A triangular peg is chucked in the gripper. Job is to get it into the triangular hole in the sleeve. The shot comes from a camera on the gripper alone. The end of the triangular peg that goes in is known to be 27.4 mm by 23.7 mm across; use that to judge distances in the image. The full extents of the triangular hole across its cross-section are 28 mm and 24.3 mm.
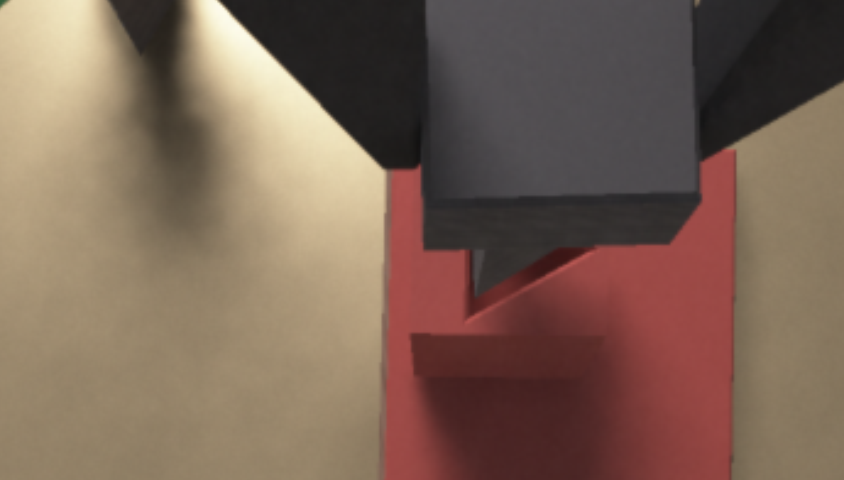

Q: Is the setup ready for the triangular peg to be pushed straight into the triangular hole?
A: No. Turn the triangular peg 3° clockwise, as seen from its rear end. Then guide it straight in.
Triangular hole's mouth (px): (509, 249)
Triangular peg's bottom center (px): (513, 226)
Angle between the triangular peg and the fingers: 0°
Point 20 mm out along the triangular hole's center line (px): (519, 204)
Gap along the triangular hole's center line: 10.7 mm
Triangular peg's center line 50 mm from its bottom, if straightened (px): (546, 66)
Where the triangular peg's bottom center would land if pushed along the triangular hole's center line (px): (509, 249)
